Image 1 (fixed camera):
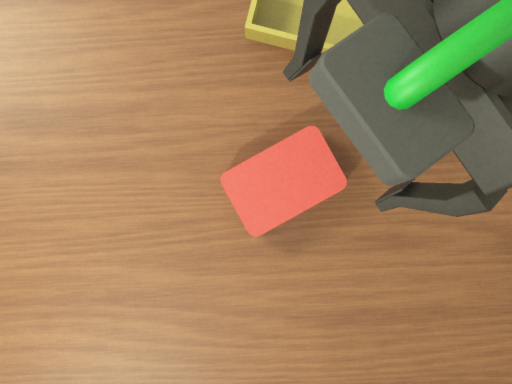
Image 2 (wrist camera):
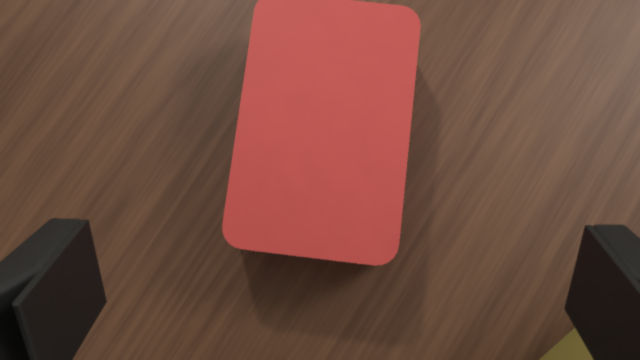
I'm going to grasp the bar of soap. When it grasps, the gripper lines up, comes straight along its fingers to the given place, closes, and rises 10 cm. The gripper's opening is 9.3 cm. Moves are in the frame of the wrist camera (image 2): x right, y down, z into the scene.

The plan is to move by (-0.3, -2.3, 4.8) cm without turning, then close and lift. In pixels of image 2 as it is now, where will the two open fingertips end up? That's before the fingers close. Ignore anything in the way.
(157, 156) and (484, 159)

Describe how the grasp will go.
The fingers miss it, and close on air.
